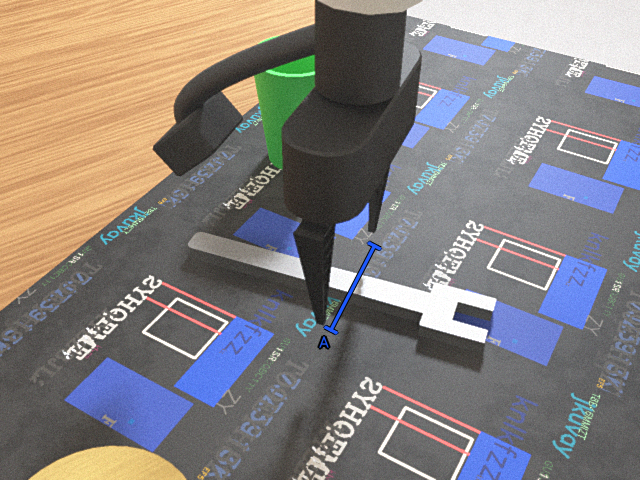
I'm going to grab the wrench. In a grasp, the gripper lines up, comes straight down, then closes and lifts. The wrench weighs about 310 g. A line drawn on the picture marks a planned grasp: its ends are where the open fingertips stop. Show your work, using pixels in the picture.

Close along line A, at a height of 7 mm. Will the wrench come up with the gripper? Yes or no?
Open fingertips: (330, 330) and (374, 245)
Way in: clear.
The fingers overlap it by 3 mm from their tips.
Width at the pads: 16 mm
Once gripped, the pads press on it head-on.
Weight: about 310 g
Center of mass: (345, 286), 5 mm horizontally from the middle of where it's gripped
The pads can hold that.
Answer: Yes
